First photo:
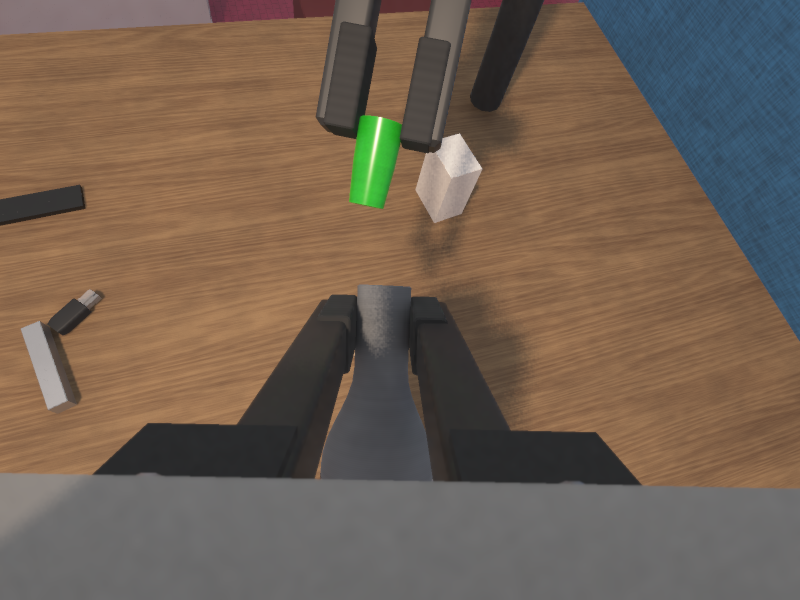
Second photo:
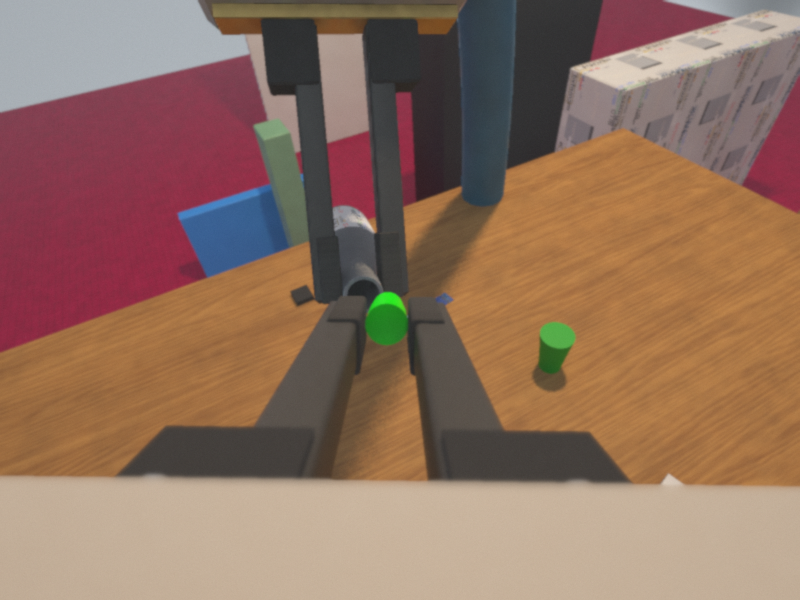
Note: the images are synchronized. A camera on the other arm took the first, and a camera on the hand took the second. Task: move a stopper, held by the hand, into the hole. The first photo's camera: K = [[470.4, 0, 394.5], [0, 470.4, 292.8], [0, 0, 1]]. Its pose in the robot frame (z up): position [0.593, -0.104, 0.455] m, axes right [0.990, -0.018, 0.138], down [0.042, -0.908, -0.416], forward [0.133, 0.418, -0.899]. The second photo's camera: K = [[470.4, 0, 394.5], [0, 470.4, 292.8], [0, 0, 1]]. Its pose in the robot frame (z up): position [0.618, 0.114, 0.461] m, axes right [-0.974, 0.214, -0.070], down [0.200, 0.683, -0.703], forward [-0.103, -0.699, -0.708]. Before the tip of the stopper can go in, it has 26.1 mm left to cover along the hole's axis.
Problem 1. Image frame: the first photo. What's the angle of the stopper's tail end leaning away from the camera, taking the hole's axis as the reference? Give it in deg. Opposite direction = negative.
-8
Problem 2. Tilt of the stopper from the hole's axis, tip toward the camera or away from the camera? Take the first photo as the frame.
Away
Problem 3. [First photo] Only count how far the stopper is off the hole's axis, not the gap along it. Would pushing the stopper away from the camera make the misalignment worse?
No
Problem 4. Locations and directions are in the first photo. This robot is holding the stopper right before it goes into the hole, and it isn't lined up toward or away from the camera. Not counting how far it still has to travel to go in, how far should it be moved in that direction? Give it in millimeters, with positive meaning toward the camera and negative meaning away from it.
-3.4 mm
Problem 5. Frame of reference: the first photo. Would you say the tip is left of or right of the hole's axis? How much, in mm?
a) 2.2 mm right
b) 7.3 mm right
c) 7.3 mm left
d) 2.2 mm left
c
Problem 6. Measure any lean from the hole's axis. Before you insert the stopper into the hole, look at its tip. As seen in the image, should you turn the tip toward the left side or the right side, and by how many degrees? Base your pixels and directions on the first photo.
The right side, 9 degrees
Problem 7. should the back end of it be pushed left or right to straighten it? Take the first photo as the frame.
left
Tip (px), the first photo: (366, 205)
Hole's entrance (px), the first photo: (384, 285)
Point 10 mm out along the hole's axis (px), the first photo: (385, 256)
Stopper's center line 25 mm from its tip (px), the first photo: (380, 128)
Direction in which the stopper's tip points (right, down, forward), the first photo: [-0.20, 0.97, 0.14]
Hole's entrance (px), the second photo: (363, 295)
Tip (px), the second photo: (387, 306)
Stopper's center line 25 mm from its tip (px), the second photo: (386, 323)
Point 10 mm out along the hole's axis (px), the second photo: (366, 302)
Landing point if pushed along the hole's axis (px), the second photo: (379, 286)
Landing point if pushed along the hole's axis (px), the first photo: (362, 284)
